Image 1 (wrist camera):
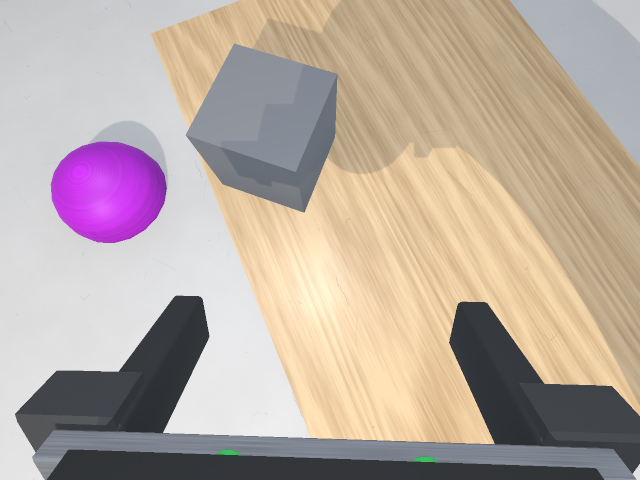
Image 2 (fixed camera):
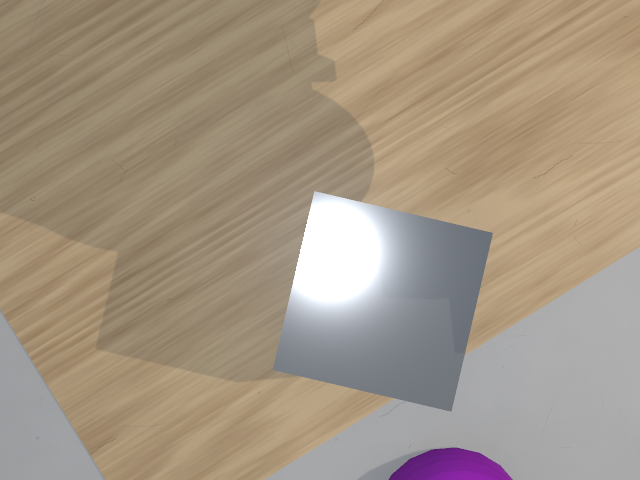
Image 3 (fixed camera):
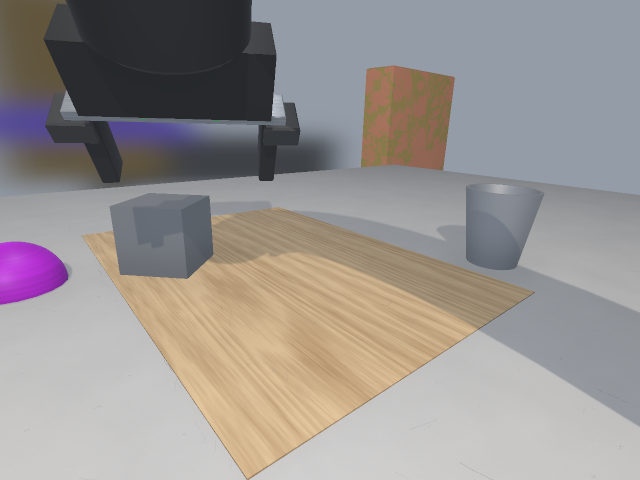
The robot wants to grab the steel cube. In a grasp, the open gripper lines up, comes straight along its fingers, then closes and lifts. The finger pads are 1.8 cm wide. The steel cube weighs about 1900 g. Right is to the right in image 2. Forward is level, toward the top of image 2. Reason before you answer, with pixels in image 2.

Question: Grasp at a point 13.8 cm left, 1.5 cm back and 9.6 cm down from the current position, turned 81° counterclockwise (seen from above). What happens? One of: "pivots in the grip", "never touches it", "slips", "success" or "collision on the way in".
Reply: Open fingertips: (209, 208) and (385, 218)
Their height above the table: 0.6 cm
Way in: a finger hits the steel cube at (391, 219).
Answer: collision on the way in
